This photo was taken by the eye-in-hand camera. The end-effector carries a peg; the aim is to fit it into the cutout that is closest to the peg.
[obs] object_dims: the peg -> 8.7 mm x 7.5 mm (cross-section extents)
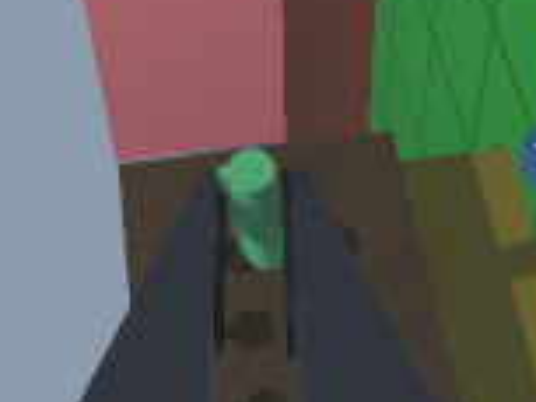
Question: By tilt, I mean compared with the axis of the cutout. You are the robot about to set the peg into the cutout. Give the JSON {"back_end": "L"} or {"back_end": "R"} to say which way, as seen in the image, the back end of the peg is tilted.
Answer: {"back_end": "L"}

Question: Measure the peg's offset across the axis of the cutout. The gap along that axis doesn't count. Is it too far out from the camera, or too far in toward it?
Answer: Too far out from the camera, 4.2 mm.

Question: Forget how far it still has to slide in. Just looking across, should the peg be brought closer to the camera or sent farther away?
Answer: closer

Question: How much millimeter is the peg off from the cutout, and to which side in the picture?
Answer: 3.4 mm to the right

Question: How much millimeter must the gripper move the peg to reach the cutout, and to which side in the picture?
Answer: 3.4 mm to the left

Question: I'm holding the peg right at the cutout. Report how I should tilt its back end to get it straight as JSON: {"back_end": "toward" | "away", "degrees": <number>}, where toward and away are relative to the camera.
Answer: {"back_end": "away", "degrees": 7}

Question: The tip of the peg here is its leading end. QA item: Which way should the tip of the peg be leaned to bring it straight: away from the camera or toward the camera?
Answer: The tip should be leaned 7° toward the camera.
